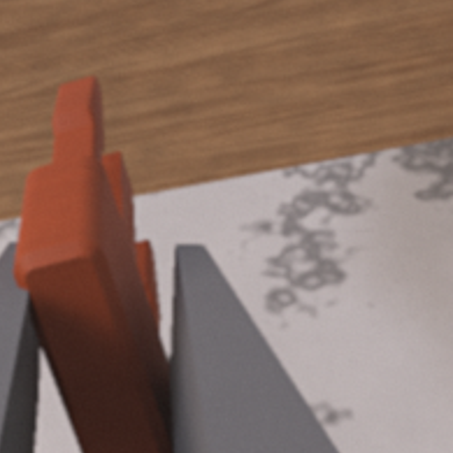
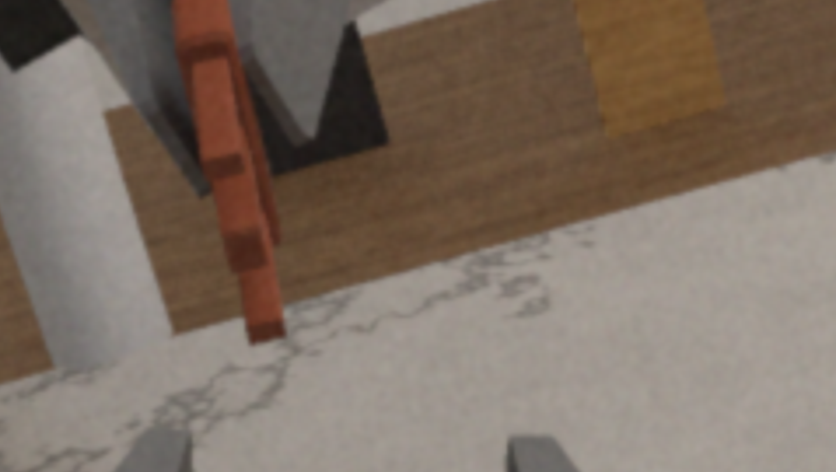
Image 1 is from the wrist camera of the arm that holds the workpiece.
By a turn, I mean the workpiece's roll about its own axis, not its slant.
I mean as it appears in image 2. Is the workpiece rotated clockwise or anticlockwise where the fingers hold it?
clockwise

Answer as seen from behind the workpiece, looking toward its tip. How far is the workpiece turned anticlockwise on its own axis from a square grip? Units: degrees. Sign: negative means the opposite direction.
+17

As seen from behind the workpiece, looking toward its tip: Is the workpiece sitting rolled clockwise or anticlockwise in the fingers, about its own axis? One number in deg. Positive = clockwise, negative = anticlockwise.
-17

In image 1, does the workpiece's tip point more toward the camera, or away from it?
away

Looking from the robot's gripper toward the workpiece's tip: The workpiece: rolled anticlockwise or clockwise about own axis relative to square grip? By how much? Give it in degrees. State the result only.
17° anticlockwise
